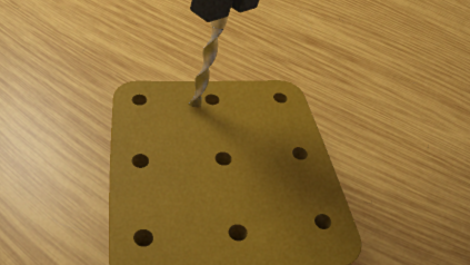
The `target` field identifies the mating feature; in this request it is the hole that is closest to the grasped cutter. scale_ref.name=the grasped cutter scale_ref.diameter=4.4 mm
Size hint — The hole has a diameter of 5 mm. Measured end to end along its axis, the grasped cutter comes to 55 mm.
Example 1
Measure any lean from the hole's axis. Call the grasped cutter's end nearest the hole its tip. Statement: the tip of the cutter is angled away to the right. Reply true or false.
false
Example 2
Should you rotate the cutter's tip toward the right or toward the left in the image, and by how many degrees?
Toward the right, 6°
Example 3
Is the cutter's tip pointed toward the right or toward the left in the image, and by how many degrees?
Toward the left, 6°
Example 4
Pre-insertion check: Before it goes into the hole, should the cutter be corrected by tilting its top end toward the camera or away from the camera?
Its top end should be tilted 6° toward the camera.
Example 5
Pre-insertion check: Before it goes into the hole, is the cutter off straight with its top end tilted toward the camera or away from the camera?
Its top end is tilted 6° away from the camera.
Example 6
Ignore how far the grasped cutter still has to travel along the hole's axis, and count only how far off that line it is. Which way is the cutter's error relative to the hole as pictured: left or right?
Left
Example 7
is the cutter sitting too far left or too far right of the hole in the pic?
too far left
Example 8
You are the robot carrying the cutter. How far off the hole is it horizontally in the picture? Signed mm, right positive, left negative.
-5 mm
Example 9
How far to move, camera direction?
4 mm away from the camera.
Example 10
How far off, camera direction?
4 mm too close to the camera.
